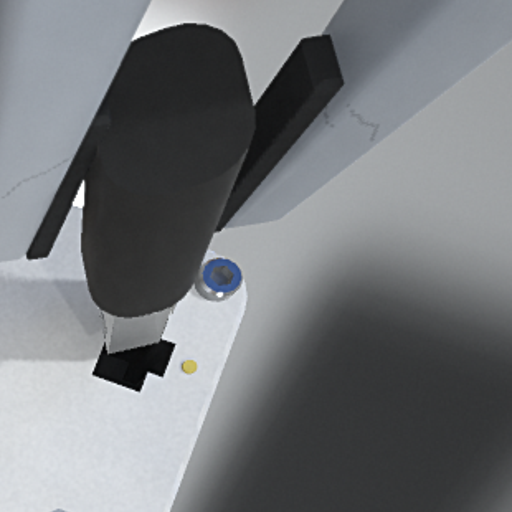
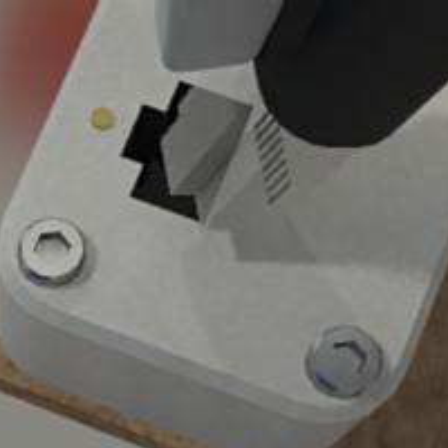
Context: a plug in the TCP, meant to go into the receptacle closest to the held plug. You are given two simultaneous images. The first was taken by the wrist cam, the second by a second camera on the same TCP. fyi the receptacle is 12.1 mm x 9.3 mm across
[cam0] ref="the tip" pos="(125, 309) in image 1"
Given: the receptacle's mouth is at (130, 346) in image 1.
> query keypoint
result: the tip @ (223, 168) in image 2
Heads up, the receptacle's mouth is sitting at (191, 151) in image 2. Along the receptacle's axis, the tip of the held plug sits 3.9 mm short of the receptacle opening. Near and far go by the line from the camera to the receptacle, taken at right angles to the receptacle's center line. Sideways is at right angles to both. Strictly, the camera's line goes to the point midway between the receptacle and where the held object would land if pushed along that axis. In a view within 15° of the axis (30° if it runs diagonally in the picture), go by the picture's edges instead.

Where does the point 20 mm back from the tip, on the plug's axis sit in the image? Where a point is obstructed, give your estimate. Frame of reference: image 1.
(141, 237)

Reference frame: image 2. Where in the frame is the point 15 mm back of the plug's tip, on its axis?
(320, 60)

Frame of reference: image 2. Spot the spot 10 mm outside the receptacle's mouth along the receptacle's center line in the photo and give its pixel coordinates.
(214, 90)

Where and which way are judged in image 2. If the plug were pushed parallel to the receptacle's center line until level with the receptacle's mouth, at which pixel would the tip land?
(214, 189)

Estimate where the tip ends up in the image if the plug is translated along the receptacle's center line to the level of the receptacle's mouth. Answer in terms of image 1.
(115, 323)

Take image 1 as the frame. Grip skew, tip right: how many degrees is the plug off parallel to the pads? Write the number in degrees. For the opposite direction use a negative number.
16

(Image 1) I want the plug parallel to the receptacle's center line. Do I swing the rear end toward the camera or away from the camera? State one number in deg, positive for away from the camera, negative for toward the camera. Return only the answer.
13

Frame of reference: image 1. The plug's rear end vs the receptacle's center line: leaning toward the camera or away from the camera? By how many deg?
13° toward

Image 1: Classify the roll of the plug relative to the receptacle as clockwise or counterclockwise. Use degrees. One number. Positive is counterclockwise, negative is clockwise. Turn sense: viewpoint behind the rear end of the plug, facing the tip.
30

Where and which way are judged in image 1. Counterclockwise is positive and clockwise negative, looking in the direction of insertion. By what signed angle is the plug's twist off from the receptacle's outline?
+30°

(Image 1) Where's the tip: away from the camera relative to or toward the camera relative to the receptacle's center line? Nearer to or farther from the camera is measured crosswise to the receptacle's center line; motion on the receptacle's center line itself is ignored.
away

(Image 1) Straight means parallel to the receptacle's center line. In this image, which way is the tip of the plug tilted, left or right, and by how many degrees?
Right, 10 degrees

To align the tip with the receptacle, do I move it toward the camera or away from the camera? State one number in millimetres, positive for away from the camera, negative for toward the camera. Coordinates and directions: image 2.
2.7

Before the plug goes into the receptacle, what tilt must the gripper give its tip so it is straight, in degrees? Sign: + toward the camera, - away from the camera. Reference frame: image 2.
-9°

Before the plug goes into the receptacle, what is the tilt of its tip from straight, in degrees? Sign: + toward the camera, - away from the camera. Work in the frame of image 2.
+9°
